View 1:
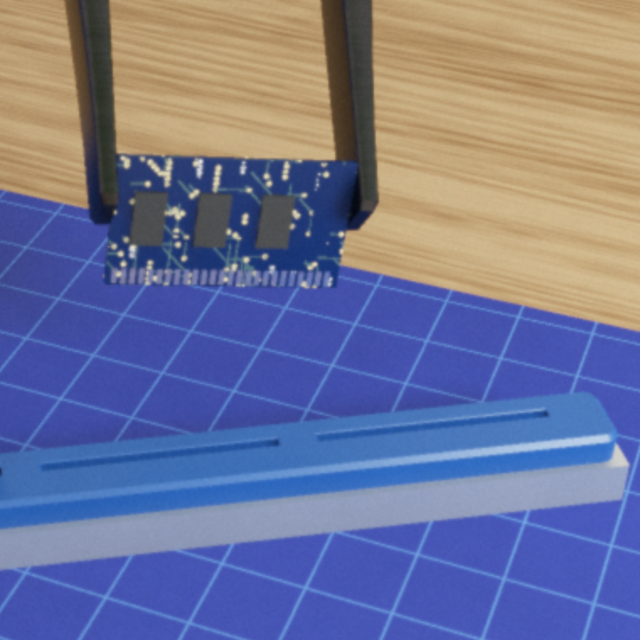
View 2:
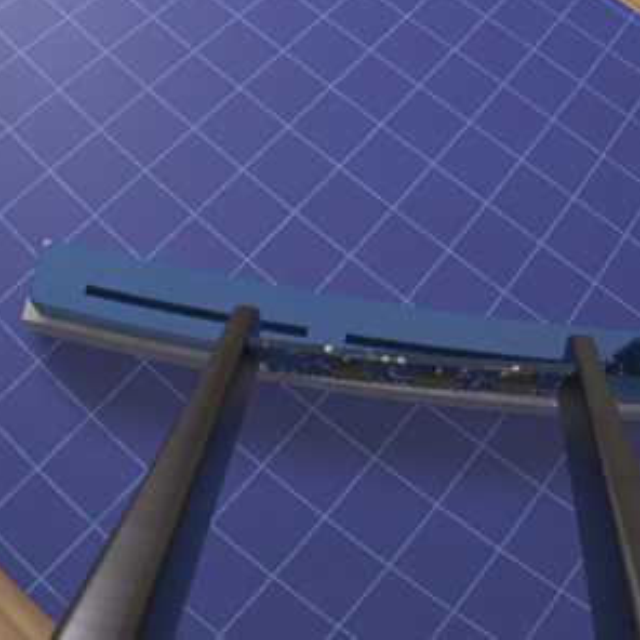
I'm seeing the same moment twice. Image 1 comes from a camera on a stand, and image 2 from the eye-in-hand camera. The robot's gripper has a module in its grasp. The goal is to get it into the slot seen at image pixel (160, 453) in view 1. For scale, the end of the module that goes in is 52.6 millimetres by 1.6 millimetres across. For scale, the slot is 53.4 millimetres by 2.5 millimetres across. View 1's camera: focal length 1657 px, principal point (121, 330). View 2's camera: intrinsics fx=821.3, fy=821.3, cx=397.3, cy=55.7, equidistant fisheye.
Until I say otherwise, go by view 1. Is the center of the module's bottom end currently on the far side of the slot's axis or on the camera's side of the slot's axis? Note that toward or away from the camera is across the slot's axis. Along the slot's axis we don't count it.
far side
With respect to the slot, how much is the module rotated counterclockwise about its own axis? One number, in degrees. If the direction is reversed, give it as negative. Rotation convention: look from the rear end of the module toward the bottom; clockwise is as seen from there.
+0.8
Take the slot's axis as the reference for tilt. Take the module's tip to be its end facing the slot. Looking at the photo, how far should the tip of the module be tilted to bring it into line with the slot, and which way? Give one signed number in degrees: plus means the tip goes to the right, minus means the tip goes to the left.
6.4°
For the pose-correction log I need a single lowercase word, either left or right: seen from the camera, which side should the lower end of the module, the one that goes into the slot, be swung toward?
right
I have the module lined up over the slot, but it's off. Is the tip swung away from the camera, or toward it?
Toward the camera.
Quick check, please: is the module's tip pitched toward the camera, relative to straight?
Yes
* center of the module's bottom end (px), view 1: (220, 284)
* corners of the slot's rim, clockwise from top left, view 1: (40, 463), (277, 437), (279, 444), (41, 470)
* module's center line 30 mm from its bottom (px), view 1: (238, 159)
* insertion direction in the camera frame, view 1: [0.02, 0.81, 0.59]
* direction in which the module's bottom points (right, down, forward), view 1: [-0.10, 0.88, 0.47]
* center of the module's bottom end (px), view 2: (406, 383)
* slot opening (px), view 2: (456, 353)
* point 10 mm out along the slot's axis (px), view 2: (467, 341)
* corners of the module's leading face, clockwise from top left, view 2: (274, 364), (538, 387), (538, 395), (273, 372)
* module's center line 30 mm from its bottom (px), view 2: (412, 358)
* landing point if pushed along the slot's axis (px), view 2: (381, 415)
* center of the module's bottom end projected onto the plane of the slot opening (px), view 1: (218, 398)
